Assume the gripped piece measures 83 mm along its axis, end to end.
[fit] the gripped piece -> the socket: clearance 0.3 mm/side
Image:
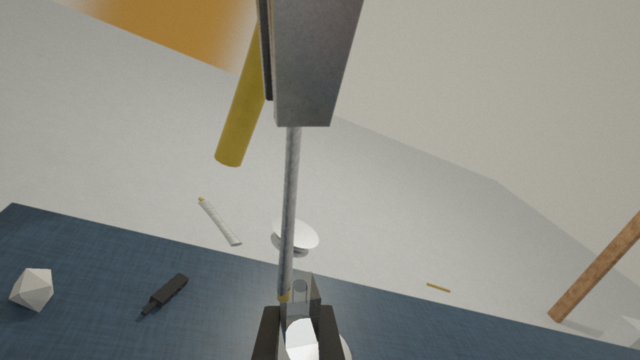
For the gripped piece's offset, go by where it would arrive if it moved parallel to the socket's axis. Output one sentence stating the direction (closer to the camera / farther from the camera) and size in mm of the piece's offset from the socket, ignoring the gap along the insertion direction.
The piece is 5.9 mm closer to the camera.
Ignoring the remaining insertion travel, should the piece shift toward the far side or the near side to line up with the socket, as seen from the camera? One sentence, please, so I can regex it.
It should shift toward the far side.
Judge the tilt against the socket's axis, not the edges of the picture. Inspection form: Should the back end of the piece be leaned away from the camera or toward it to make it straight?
The back end should be leaned 2.3° away from the camera.
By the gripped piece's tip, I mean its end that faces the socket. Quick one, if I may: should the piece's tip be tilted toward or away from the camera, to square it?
Toward
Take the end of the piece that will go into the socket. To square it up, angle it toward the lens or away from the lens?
Toward the lens
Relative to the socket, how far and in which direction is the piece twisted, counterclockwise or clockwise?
It's twisted 19.2° clockwise.
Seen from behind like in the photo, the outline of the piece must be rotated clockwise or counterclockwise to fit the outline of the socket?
counterclockwise
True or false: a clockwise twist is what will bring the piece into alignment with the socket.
False
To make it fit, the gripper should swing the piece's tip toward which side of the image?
Right
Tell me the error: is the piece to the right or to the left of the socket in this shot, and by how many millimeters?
To the left, 5.8 millimeters
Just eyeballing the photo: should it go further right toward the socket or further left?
It should go further right.
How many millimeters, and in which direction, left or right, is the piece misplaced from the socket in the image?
5.8 mm, left
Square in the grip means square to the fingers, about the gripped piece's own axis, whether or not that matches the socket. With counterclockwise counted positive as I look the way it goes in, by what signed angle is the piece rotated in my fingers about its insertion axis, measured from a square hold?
-19.2°
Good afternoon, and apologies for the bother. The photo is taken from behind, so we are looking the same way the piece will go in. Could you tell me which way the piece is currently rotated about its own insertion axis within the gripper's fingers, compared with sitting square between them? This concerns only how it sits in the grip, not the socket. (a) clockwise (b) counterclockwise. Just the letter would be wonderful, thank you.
a
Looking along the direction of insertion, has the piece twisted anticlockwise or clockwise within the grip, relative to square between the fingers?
clockwise
